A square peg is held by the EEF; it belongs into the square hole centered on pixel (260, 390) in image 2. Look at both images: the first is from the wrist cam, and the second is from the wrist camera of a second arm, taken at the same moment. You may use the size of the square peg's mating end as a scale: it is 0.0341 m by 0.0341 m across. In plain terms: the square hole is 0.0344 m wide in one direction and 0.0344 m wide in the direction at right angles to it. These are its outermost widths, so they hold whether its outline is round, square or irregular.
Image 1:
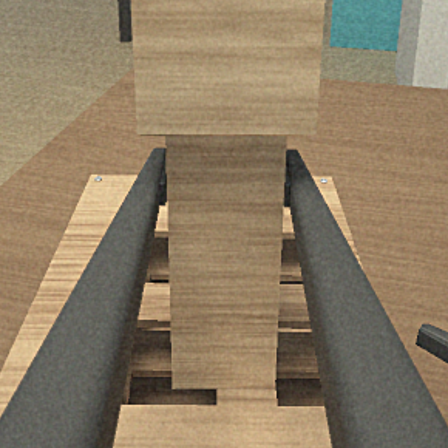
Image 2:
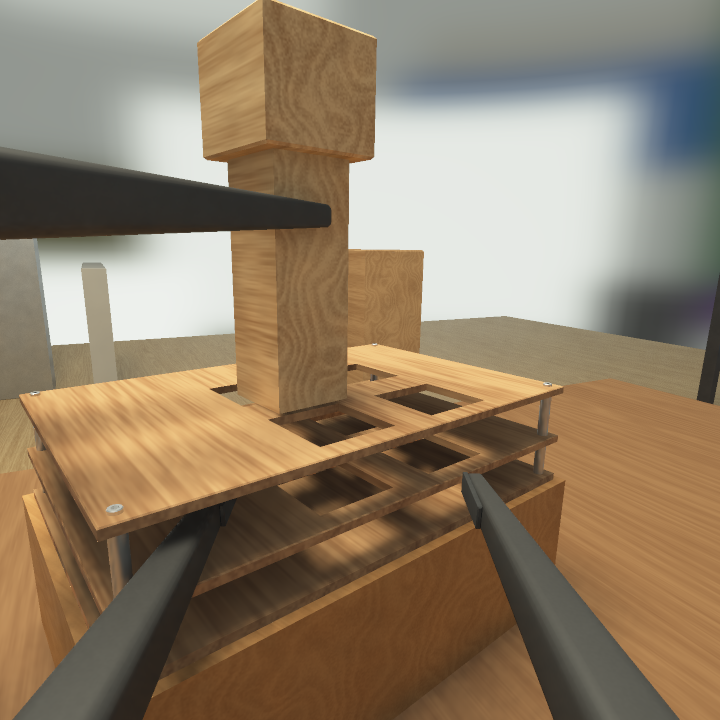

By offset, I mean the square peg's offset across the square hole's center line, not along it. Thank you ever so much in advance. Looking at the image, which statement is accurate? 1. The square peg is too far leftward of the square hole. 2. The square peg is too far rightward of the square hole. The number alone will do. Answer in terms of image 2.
2
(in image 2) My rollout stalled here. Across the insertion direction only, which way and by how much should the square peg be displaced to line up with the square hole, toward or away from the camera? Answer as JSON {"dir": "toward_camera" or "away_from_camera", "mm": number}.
{"dir": "away_from_camera", "mm": 13.9}
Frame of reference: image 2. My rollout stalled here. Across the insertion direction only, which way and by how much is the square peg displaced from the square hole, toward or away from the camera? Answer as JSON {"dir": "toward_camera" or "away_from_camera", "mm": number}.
{"dir": "toward_camera", "mm": 13.9}
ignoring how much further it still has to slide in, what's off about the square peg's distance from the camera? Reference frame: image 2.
it's too close
